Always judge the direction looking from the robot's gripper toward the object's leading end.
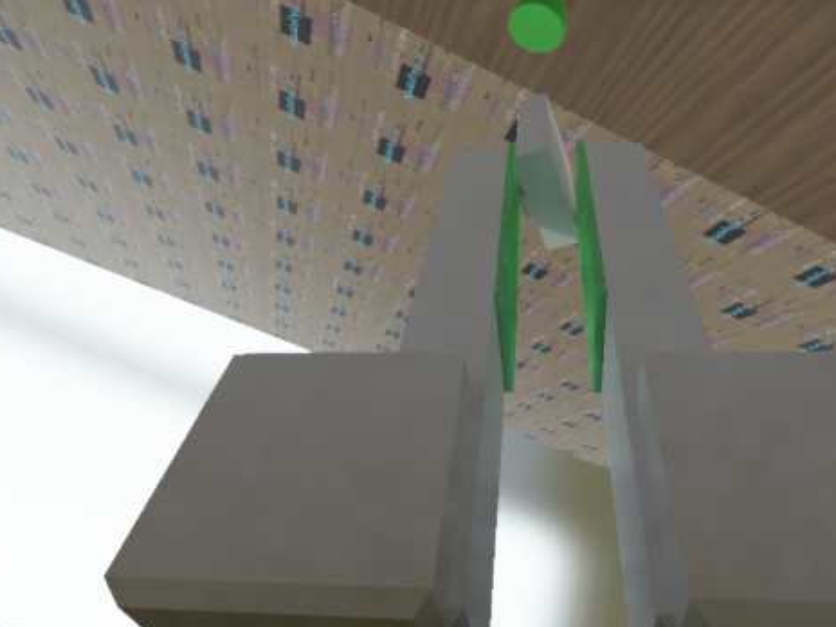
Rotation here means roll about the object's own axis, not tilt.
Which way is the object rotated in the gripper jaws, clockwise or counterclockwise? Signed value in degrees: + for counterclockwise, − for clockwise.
16
